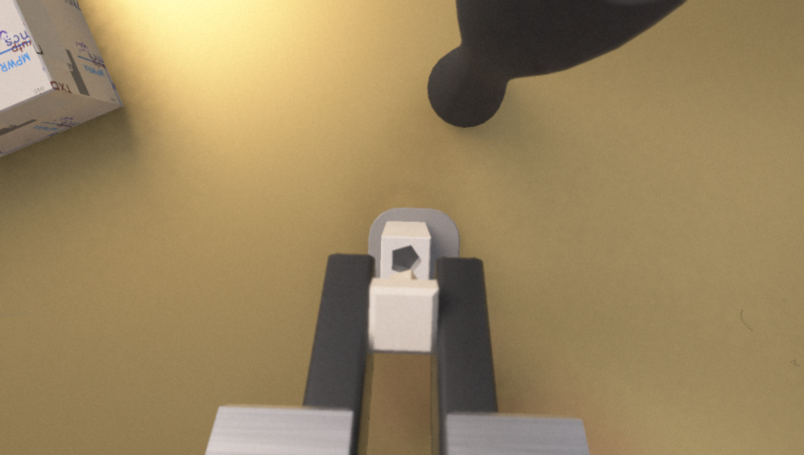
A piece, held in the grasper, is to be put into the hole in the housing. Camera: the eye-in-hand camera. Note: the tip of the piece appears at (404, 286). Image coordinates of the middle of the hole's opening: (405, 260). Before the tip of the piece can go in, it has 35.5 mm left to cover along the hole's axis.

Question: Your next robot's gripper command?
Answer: It's lined up and straight, so push it straight in.
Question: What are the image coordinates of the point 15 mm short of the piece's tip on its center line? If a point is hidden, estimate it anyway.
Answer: (404, 303)
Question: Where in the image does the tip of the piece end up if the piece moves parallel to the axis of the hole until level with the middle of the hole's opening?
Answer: (404, 259)
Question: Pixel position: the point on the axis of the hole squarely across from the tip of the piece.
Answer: (405, 287)
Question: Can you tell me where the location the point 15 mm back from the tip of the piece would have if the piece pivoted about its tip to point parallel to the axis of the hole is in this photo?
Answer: (404, 303)
